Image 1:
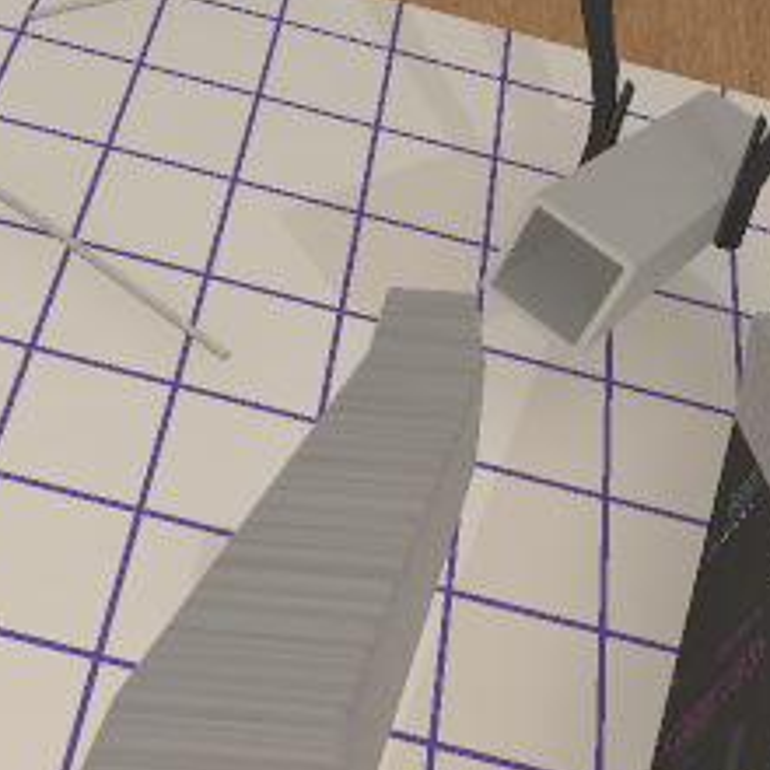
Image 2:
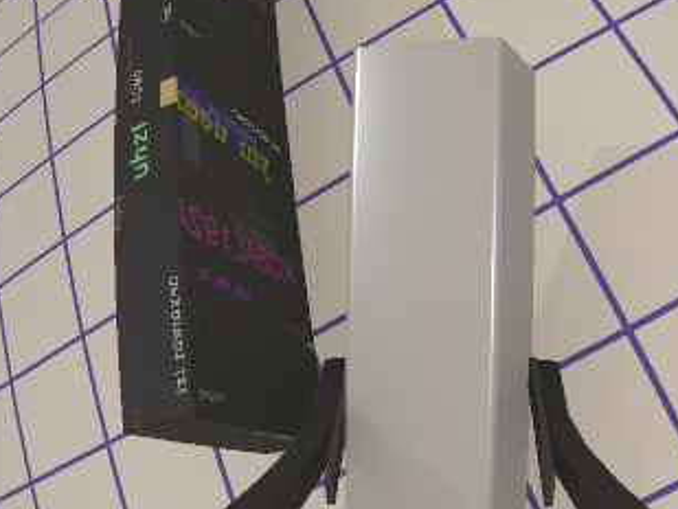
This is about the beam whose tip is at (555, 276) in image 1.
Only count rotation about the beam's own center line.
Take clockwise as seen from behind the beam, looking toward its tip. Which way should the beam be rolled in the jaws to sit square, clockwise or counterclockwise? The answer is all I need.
Clockwise
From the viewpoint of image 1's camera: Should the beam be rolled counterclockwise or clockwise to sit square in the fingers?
Counterclockwise
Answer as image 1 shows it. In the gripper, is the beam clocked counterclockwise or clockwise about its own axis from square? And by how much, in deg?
Clockwise, 19 degrees
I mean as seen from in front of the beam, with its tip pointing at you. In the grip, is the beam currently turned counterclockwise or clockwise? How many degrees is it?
Clockwise, 19 degrees
